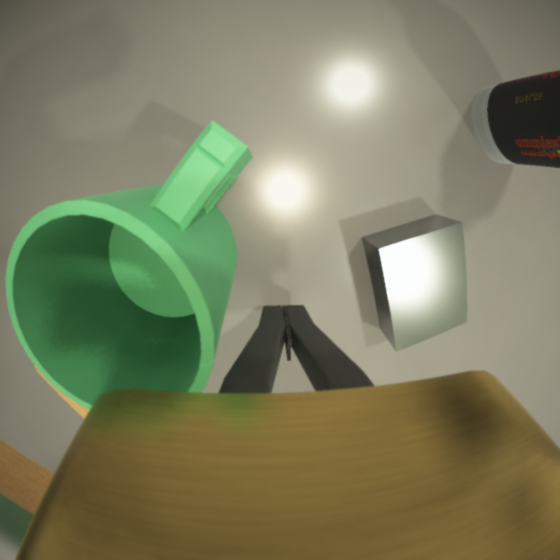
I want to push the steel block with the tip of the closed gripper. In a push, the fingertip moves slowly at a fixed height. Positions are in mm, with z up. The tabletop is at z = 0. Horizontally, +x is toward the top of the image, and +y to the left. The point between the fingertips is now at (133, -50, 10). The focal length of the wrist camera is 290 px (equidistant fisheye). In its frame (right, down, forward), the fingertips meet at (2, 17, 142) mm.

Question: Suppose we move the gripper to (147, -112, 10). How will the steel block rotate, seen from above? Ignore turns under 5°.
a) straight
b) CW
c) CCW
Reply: a
